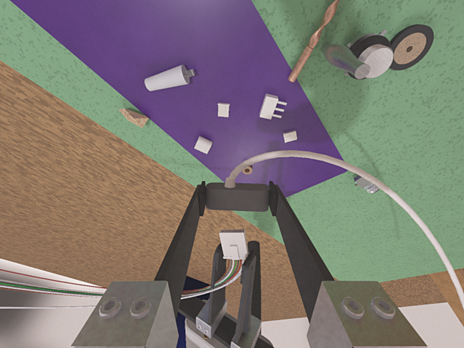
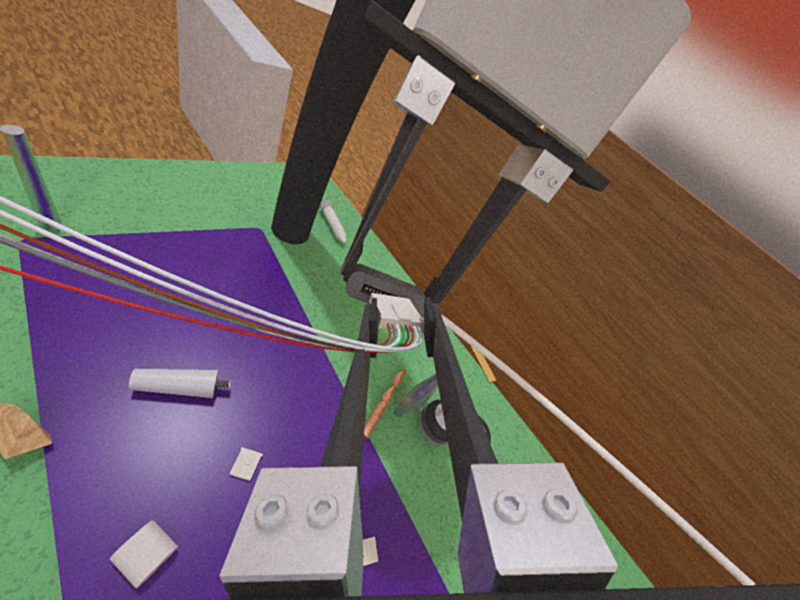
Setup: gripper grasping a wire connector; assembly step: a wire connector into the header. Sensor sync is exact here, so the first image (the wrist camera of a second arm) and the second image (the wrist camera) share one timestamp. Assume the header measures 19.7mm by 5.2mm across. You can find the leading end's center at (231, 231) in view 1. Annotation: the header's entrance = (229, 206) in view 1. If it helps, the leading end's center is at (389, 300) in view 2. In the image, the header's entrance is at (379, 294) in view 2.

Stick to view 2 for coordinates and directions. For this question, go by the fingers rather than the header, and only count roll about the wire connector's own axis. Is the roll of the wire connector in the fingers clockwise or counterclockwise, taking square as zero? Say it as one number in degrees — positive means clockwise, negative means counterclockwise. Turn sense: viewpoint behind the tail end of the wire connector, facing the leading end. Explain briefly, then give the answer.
Across its leading end, its midline runs from (370, 297) to (407, 302)
Square in the fingers, that would run from (369, 302) to (408, 297)
So it's rolled about 17° clockwise
Answer: 17

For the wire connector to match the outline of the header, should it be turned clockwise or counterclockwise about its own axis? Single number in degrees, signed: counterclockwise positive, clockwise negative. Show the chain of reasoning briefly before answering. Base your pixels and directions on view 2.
Across its leading end, its midline runs from (370, 297) to (407, 302)
Matched to the header, that would run from (371, 294) to (406, 305)
So it's rolled about 9° counterclockwise
Answer: -9

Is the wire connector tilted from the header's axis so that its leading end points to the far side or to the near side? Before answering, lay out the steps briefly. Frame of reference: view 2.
Leading end at (389, 300)
20 mm back along its center line: (400, 321)
If it were straight, that would be at (394, 318)
The difference has a component of 5.0 px to the far side
At about 2.12 px/mm, that's 5.0 / 2.12 = 2.4 mm
Its tail end leans asin(2.4 / 20) = 7° that way, so its leading end points to the near side
Answer: near side

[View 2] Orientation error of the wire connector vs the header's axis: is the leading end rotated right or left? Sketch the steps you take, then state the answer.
Leading end at (389, 300)
20 mm back along its center line: (400, 321)
If it were straight, that would be at (394, 318)
The difference has a component of 6.2 px right
At about 2.36 px/mm, that's 6.2 / 2.36 = 2.6 mm
Its tail end leans asin(2.6 / 20) = 7° that way, so its leading end points left
Answer: left

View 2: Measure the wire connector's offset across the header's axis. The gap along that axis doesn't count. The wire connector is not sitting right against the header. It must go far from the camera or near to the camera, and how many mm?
Far from the camera, by 2.9 mm.

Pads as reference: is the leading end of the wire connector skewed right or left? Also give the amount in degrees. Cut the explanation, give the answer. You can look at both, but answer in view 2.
left, 14°
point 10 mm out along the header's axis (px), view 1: (229, 218)
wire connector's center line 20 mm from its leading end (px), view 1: (236, 252)
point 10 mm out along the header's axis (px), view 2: (380, 301)
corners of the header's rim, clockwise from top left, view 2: (363, 283), (397, 296), (393, 304), (360, 291)
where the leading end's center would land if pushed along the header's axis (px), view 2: (386, 287)
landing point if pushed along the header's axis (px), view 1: (231, 209)
